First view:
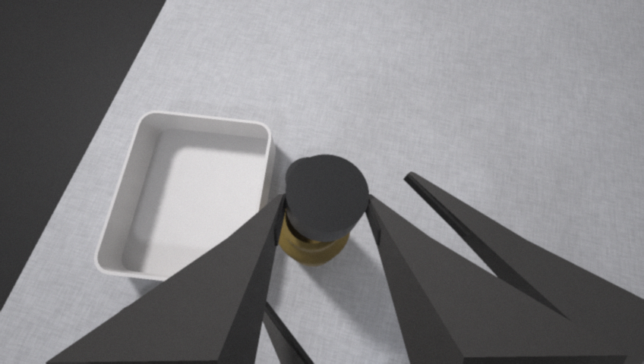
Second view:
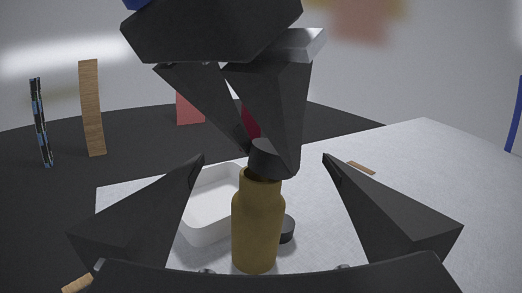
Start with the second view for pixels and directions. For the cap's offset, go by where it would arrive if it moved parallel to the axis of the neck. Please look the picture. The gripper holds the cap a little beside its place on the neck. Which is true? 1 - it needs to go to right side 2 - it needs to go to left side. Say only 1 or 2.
2

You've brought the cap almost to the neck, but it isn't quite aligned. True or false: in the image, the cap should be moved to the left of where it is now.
True

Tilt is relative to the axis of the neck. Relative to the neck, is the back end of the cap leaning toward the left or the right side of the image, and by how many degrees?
Toward the right side, 8 degrees

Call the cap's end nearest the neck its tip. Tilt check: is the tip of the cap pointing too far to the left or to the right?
left

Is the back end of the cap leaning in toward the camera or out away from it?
away

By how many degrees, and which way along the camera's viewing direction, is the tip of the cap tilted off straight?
3° toward the camera
